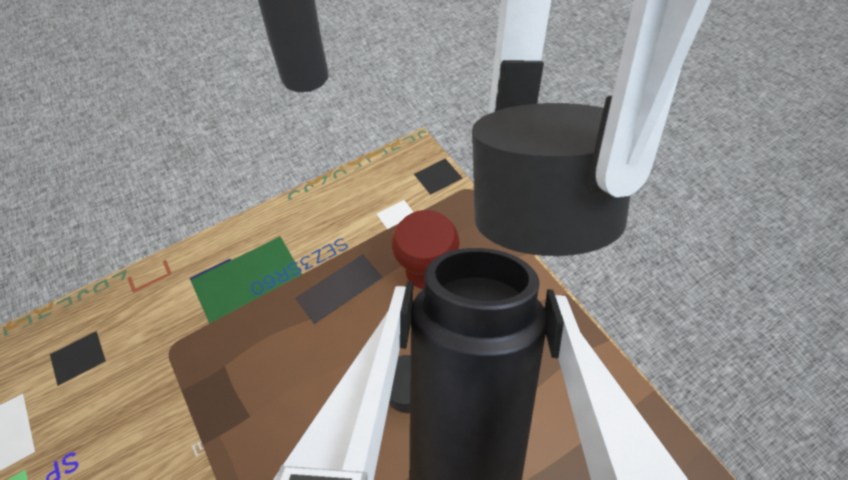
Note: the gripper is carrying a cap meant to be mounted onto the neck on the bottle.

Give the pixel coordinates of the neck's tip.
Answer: (481, 274)
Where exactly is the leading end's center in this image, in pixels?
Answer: (548, 217)
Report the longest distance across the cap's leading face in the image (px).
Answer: 151 px
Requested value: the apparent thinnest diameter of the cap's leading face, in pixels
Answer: 70 px
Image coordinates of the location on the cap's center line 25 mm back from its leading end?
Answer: (552, 133)
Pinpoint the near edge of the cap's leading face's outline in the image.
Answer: (548, 256)
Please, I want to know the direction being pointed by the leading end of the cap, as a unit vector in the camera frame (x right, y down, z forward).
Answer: [0.07, 0.86, 0.51]
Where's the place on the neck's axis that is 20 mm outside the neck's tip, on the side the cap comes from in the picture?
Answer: (486, 218)
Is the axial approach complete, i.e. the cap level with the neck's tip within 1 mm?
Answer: No
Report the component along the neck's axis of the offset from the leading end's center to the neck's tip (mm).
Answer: 24.9 mm
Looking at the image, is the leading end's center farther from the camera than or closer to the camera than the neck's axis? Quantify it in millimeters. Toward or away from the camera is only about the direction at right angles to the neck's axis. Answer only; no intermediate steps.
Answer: Closer, 5.5 mm
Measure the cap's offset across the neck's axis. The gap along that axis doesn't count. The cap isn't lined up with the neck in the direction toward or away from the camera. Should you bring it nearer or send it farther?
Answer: Farther
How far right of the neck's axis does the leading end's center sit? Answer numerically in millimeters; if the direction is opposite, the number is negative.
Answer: +17.9
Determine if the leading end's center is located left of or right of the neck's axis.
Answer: Right
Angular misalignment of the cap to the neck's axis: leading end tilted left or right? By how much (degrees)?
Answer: Right, 5°
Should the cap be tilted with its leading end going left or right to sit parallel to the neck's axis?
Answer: Left
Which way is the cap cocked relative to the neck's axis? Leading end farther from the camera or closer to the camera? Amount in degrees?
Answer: Farther, 3°
